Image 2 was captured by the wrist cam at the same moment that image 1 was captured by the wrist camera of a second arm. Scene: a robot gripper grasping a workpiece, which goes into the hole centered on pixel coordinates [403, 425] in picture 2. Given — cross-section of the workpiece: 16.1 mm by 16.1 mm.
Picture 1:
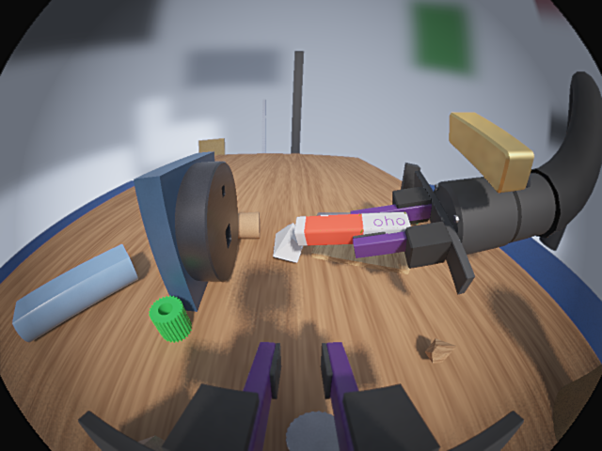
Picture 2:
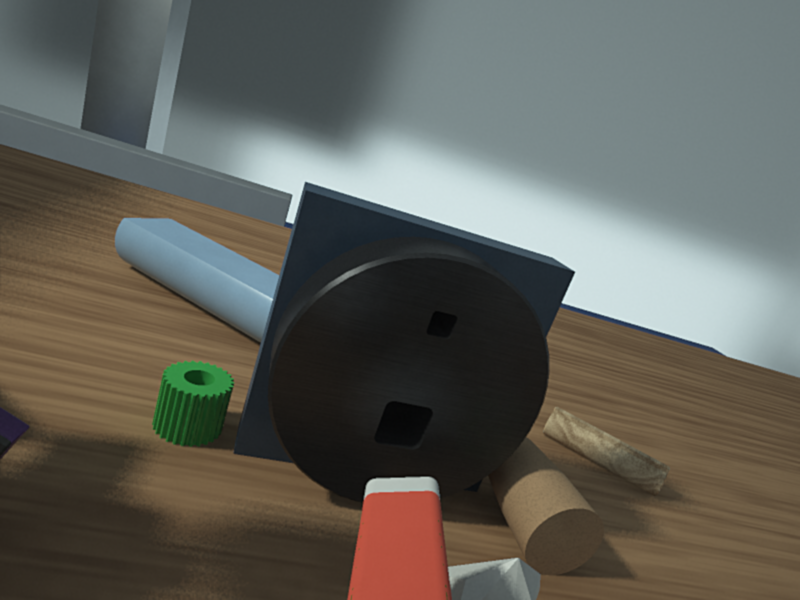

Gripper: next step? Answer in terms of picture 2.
Swing the workpiece's back end 7° right and 16° away from the camera, pivoting on its tip. Twist it 20° clockwise, as seen from its back end. Move the workpiece 6.6 mm right and 18.1 mm away from the camera. Then push it straight in.
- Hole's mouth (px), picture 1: x=228, y=235
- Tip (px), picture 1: x=298, y=231
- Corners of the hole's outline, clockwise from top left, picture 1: x=229, y=221, x=231, y=239, x=227, y=250, x=224, y=231
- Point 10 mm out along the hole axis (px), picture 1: x=240, y=235
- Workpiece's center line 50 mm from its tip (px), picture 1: x=368, y=228
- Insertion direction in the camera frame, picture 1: [-1.00, 0.01, -0.10]
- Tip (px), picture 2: x=403, y=511
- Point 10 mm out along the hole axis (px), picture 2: x=409, y=443
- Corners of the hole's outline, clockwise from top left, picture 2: x=387, y=399, x=435, y=408, x=418, y=450, x=372, y=442
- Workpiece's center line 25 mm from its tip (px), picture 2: x=401, y=585
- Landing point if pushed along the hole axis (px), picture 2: x=371, y=386
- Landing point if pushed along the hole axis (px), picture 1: x=222, y=231
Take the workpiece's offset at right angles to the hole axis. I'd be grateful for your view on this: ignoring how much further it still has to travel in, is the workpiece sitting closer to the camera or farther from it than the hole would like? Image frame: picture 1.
closer
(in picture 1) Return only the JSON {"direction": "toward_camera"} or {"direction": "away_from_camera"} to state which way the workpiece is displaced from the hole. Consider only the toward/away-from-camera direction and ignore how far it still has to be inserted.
{"direction": "toward_camera"}
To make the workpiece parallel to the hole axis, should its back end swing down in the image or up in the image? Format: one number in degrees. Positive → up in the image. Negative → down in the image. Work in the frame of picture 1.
-1
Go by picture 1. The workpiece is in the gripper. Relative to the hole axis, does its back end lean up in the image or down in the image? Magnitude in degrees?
Up, 1°
